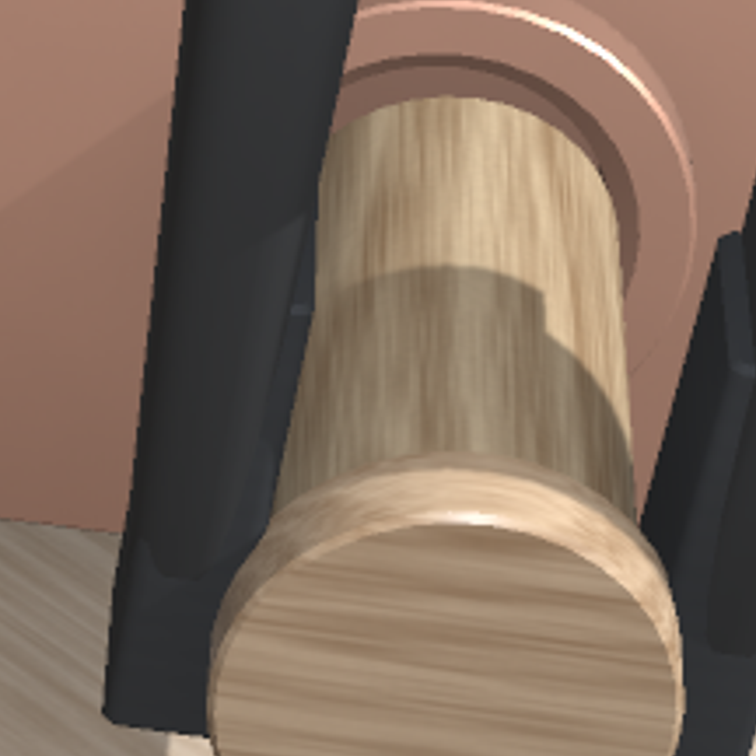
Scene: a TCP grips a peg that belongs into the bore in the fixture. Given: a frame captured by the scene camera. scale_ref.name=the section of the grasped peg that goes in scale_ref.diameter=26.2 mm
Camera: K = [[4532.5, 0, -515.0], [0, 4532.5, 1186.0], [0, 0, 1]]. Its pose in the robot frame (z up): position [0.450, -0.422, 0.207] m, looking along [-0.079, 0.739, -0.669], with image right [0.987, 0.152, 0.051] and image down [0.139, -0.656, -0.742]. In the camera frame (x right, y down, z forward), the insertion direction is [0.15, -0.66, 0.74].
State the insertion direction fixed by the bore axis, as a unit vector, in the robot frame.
[0.00, 1.00, 0.00]
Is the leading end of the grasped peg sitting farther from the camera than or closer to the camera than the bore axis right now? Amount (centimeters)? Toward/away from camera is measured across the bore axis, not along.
0.1 cm farther
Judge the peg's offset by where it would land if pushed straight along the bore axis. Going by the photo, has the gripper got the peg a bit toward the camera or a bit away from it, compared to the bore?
A bit away from the camera, 1 mm.
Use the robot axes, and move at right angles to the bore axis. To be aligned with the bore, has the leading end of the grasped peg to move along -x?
Yes
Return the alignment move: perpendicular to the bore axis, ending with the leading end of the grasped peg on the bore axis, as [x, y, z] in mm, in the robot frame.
[-1.2, 0.0, 0.6]
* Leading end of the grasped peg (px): [439, 255]
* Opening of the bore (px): [425, 244]
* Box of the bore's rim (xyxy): [241, 79, 611, 401]
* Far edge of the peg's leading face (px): [440, 405]
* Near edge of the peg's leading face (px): [438, 97]
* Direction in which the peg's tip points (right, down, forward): [0.15, -0.66, 0.74]
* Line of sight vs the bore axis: 29.5 deg
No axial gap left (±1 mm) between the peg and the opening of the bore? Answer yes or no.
Yes
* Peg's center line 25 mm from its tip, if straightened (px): [440, 432]
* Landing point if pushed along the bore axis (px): [439, 254]
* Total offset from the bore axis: 0.1 cm
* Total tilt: 0.0 deg
